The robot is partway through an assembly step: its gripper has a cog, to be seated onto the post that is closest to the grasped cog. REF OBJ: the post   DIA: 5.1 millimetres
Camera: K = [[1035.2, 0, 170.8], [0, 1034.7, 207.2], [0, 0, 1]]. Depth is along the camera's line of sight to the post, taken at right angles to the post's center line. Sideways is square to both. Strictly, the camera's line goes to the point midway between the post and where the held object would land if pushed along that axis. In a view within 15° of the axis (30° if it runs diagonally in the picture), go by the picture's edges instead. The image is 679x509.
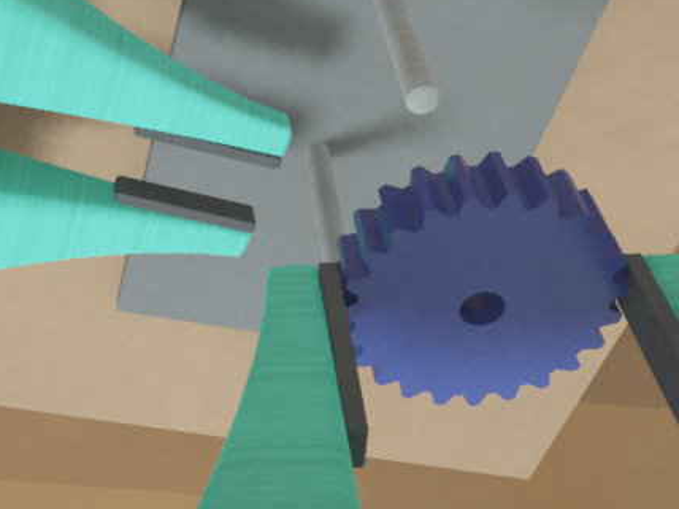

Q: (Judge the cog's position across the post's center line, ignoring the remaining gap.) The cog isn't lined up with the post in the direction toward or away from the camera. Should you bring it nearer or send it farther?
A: Nearer

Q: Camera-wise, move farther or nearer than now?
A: Nearer

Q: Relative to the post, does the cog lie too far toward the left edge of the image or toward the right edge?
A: It lies too far toward the left edge.
